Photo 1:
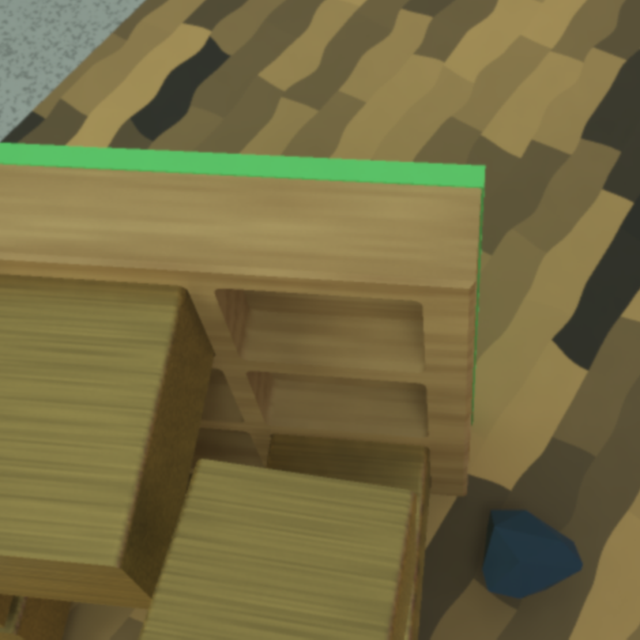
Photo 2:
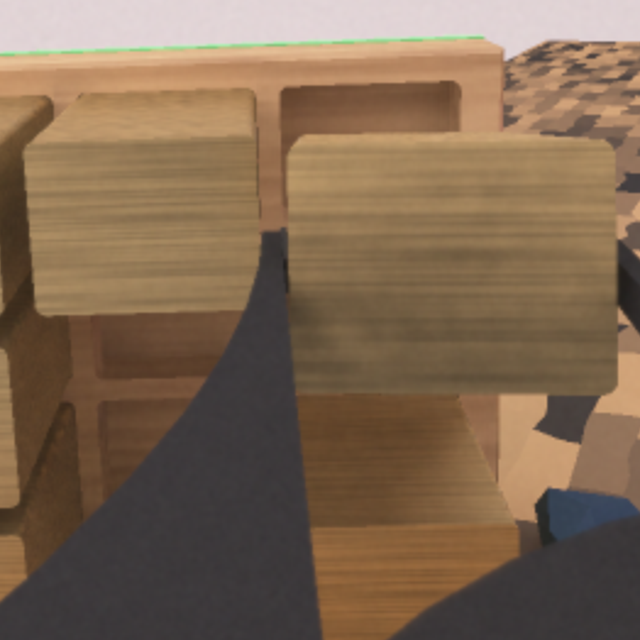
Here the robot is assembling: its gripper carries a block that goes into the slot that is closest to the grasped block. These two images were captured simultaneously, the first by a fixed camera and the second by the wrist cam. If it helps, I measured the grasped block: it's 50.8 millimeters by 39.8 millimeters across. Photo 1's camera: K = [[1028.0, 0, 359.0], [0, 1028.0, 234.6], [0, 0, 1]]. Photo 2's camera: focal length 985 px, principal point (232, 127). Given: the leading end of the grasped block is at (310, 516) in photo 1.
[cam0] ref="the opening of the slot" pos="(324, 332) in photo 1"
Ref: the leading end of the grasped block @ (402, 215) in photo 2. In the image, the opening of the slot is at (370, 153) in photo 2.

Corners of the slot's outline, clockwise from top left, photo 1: (212, 287), (422, 301), (425, 373), (240, 360)
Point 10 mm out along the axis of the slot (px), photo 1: (319, 368)
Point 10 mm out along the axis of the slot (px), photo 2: (375, 161)
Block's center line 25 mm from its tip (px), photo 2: (413, 226)
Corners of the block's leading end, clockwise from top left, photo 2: (296, 134), (509, 131), (511, 297), (298, 297)
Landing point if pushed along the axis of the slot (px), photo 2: (378, 171)
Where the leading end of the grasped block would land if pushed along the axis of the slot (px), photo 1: (334, 342)
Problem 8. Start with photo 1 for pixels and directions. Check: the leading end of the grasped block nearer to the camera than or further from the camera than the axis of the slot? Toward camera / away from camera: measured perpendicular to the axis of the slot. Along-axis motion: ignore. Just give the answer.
Further
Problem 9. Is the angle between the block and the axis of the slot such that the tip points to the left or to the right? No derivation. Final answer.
Right
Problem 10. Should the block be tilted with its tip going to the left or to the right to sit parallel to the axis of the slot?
Left
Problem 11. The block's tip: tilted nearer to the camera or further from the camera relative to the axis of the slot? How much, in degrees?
10 deg further
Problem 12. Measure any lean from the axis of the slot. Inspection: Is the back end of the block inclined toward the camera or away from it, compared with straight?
The back end is inclined 10° toward the camera.
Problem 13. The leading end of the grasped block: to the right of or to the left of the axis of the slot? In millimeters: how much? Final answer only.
3.0 mm right
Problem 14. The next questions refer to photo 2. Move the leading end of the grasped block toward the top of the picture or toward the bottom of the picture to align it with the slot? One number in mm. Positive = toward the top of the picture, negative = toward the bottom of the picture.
+5.3
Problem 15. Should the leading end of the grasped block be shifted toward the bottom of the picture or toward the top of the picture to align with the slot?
Up
